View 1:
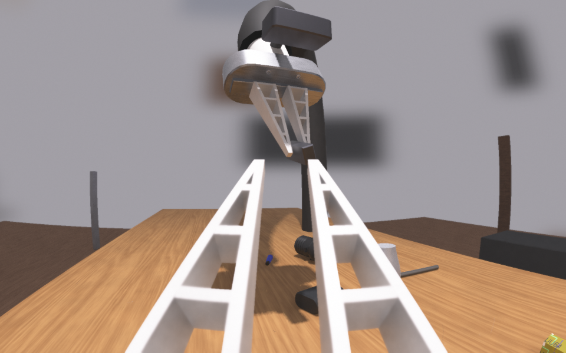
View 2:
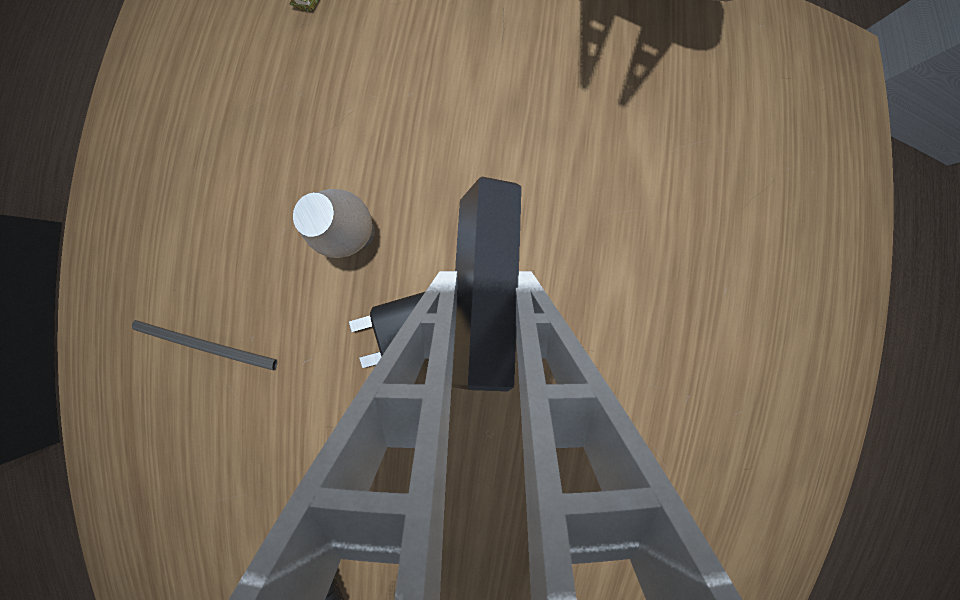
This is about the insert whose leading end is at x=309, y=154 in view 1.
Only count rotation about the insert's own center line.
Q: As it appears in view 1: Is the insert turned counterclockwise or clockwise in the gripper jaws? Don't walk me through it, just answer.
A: Counterclockwise
